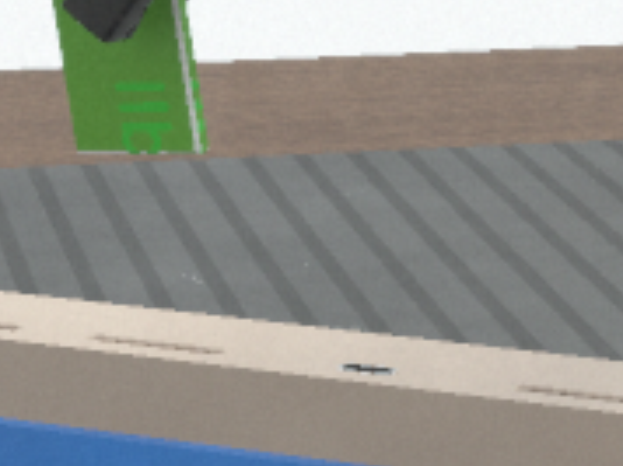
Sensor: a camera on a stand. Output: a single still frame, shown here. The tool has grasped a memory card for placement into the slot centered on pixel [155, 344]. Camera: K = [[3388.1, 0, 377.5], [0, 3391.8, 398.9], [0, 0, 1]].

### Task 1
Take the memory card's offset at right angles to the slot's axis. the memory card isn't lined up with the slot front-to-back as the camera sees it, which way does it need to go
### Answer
back, away from the camera
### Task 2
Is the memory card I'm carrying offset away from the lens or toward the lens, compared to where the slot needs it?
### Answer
It's offset toward the lens.
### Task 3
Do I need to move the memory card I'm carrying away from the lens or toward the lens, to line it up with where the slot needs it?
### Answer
I need to move it away from the lens.
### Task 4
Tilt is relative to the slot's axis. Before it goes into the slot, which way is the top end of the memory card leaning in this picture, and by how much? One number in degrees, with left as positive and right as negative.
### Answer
7°
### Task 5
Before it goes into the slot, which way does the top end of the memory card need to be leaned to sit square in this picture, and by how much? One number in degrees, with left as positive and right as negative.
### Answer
-7°
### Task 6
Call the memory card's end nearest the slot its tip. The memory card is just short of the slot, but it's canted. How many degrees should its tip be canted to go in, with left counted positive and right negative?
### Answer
+7°
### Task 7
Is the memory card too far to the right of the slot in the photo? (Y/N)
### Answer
N
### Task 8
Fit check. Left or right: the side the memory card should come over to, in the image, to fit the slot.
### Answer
Right
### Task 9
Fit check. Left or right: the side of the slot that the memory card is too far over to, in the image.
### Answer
Left
